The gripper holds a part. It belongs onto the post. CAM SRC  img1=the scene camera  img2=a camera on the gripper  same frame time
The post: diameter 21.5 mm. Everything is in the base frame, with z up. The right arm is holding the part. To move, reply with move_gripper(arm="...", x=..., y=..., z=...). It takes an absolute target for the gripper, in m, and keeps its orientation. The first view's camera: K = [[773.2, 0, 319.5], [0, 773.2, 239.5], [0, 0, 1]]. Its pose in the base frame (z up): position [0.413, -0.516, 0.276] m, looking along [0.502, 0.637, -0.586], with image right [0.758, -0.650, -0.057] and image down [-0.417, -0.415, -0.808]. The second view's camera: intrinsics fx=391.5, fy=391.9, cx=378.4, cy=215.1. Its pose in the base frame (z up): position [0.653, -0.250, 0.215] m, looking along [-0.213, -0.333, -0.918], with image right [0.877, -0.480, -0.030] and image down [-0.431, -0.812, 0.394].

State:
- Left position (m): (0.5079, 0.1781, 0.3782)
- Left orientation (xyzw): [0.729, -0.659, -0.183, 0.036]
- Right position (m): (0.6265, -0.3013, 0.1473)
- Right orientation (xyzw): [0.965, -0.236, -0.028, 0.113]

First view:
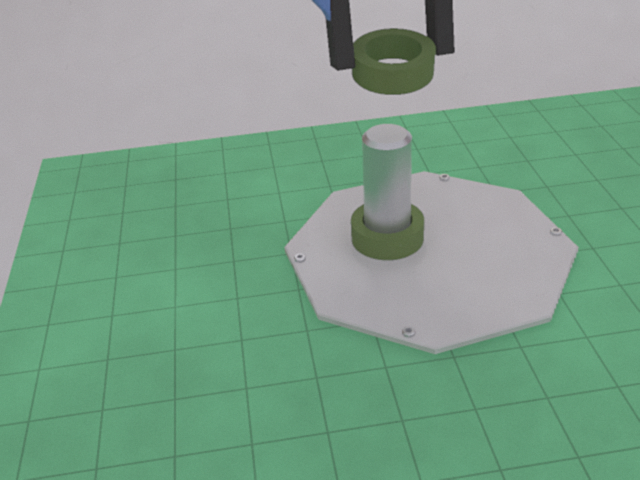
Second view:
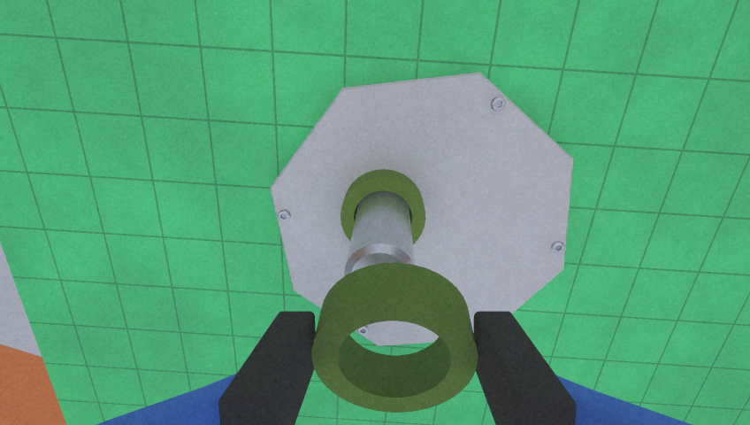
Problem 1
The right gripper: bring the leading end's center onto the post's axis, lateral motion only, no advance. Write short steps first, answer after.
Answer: Now at (0.6265, -0.3013, 0.1473)
Move by (-0.0058, -0.0022, 0.0000)
x: 0.6265 - 0.0058 = 0.6207
y: -0.3013 - 0.0022 = -0.3035
z: 0.1473 + 0.0000 = 0.1473
Answer: move_gripper(arm="right", x=0.6207, y=-0.3035, z=0.1473)

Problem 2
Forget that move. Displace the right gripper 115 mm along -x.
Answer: move_gripper(arm="right", x=0.5115, y=-0.3013, z=0.1473)
